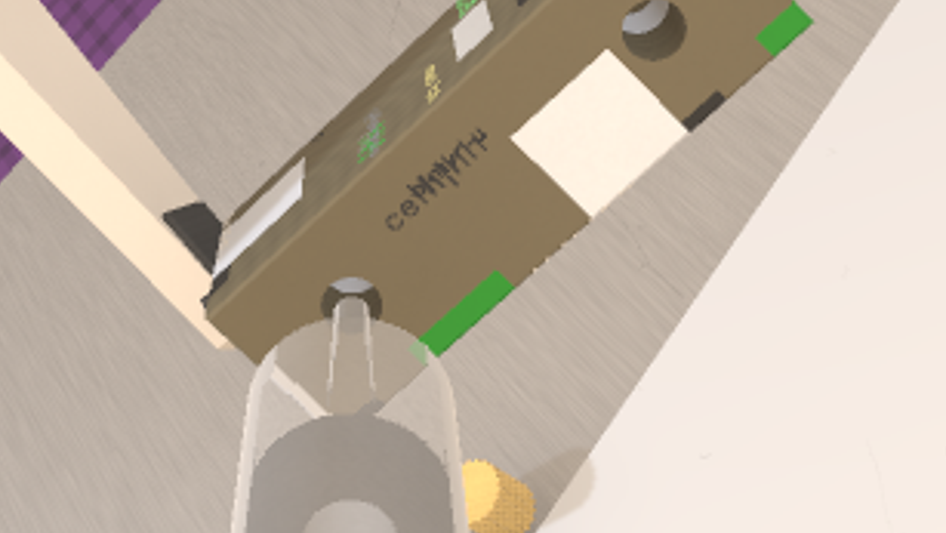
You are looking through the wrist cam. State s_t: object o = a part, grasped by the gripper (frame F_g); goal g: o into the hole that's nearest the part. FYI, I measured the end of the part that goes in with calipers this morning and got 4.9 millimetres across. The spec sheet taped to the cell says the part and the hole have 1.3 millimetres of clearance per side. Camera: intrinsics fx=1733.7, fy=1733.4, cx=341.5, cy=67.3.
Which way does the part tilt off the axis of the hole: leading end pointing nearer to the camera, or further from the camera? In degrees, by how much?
0°
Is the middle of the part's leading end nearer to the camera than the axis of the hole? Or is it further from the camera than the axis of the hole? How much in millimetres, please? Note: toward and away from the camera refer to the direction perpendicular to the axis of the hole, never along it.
Nearer, 3.6 mm
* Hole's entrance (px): (351, 305)
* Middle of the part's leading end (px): (351, 312)
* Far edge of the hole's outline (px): (351, 334)
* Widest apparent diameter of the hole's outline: 61 px
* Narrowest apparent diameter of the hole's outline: 56 px
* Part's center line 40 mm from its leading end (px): (350, 490)
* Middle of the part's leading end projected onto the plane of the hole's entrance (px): (352, 278)
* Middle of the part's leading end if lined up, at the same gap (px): (351, 340)
